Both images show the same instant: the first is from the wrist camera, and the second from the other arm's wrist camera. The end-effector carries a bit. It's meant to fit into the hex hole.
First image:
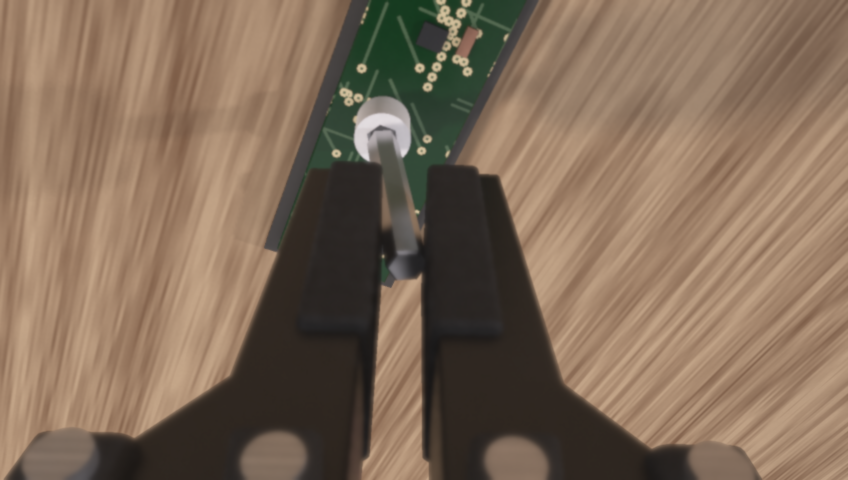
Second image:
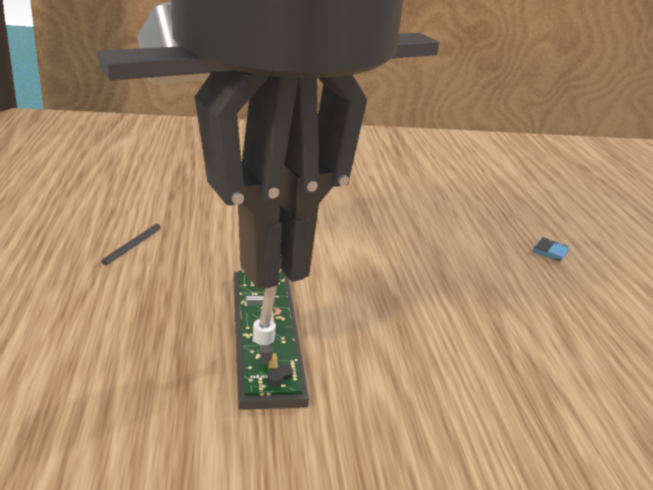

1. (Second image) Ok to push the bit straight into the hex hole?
Not yet. Swing the bit's rear end 6° left and 2° closer to the camera, pivoting on its tip. Twist it 21° clockwise, as seen from its rear end. Then guide it straight in.
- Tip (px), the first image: (382, 142)
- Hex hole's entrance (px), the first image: (382, 139)
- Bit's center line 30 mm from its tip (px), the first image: (401, 238)
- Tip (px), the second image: (264, 322)
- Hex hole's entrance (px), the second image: (264, 325)
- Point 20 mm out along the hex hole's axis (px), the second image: (266, 289)
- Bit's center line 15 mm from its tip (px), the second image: (269, 295)
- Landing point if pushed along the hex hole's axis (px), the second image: (264, 324)
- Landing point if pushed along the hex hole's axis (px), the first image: (382, 139)
